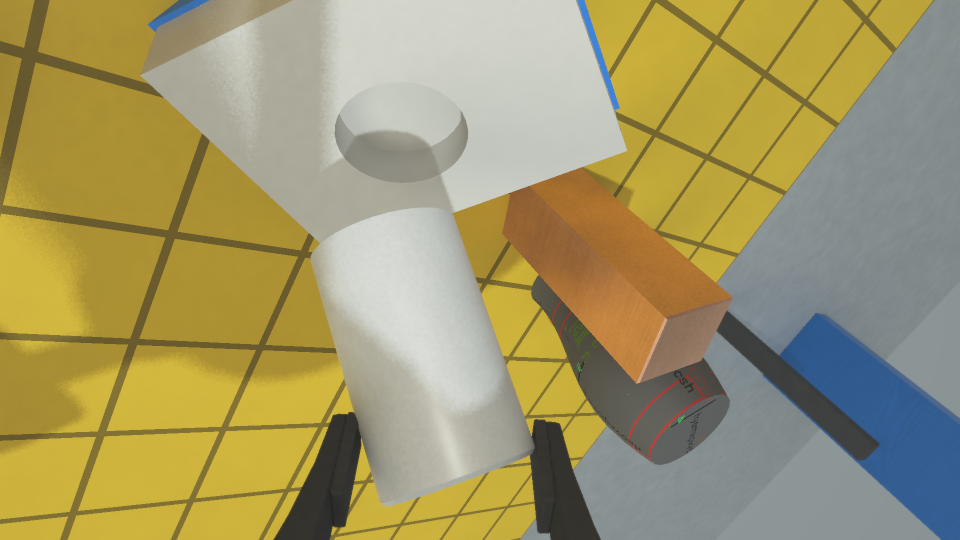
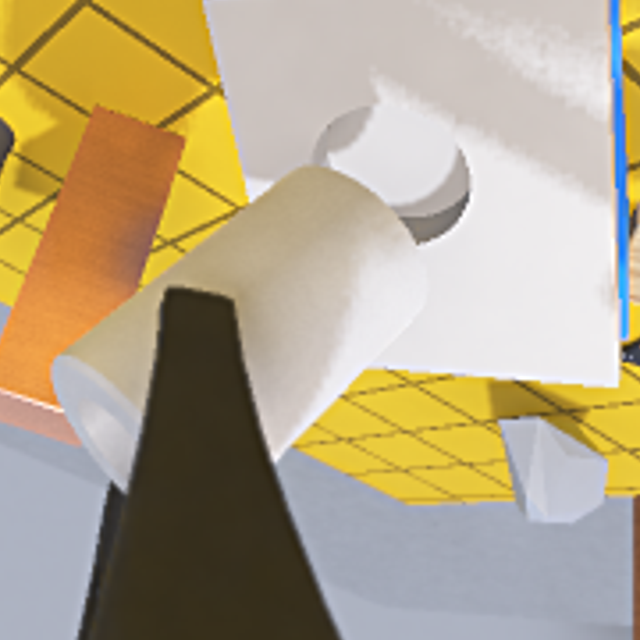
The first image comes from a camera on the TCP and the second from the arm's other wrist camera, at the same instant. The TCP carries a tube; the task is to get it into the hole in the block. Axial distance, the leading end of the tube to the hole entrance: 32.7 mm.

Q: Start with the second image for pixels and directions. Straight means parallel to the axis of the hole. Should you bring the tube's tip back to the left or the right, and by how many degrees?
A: The left, 18°

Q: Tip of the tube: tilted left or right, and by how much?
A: Right by 18°

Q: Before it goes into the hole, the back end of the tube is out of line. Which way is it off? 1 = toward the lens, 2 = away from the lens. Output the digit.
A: 2

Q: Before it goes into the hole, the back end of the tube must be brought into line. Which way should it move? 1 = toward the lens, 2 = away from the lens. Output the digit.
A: 1

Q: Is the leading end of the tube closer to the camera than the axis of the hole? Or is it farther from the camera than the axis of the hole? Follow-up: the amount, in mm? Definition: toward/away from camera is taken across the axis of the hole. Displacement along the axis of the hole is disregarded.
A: 4.3 mm closer
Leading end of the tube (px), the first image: [384, 241]
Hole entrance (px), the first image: [402, 136]
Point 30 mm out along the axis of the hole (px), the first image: [404, 228]
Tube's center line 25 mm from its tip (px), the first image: [418, 348]
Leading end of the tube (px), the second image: [347, 246]
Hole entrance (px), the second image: [388, 178]
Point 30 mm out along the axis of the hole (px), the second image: [350, 259]
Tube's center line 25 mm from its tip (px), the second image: [250, 333]
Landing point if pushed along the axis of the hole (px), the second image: [389, 159]
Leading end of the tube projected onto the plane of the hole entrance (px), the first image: [384, 140]
